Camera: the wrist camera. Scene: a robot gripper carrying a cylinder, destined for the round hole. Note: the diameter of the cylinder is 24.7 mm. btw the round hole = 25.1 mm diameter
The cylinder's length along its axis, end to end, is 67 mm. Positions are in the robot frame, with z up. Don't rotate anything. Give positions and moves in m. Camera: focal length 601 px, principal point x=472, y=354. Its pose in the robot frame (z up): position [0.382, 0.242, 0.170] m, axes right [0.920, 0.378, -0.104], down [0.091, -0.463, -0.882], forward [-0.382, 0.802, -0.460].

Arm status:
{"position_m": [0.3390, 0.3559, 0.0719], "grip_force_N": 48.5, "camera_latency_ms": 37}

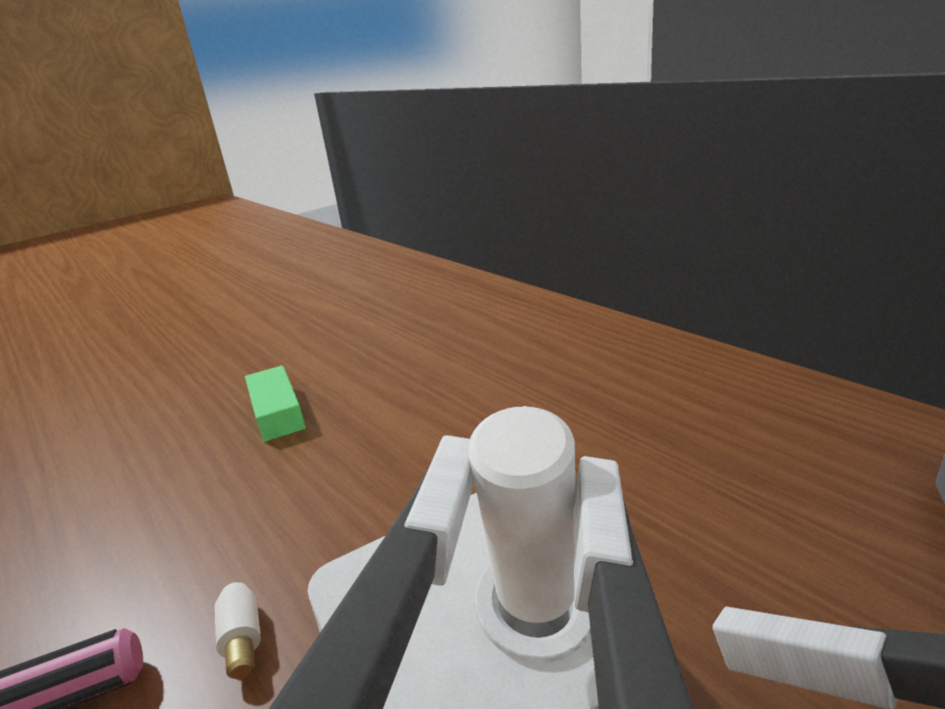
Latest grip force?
48.5 N
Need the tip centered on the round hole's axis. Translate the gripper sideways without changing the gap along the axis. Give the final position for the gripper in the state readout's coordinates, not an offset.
[0.3374, 0.3629, 0.0728]
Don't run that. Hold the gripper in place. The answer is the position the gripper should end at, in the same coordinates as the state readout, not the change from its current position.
[0.3390, 0.3559, 0.0719]
